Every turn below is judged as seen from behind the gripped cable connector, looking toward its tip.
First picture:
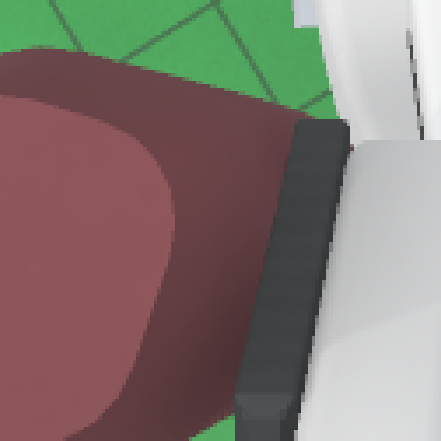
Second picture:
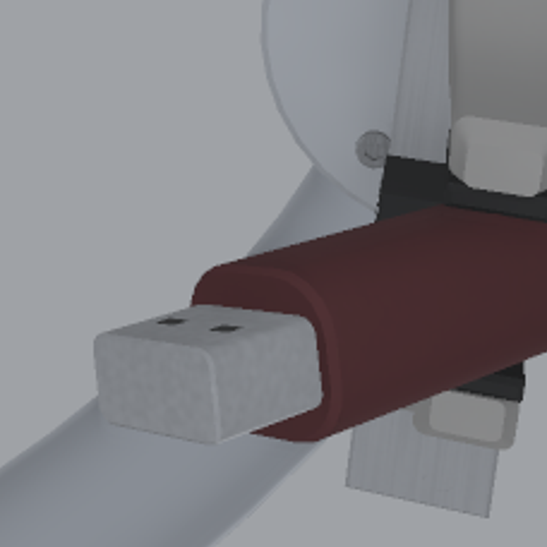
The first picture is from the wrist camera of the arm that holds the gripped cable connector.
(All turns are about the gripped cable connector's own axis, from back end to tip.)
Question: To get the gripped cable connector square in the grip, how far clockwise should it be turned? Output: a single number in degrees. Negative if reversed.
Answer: -16.7
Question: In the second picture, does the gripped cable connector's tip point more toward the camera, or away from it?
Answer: Toward
